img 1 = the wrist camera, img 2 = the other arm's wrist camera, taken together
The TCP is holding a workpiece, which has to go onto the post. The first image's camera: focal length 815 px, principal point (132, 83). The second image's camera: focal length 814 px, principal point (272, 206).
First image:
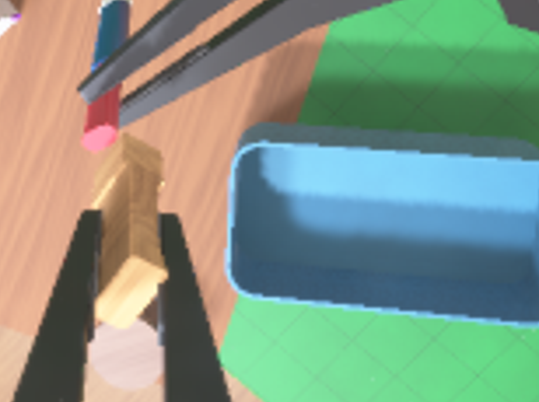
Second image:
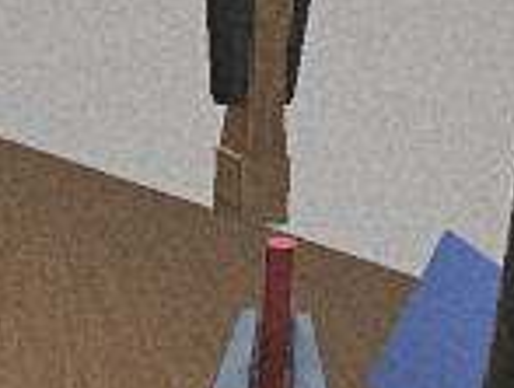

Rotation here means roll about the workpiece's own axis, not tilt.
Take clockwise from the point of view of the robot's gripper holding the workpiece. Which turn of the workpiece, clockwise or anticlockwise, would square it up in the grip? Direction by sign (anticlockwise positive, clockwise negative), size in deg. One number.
29.9
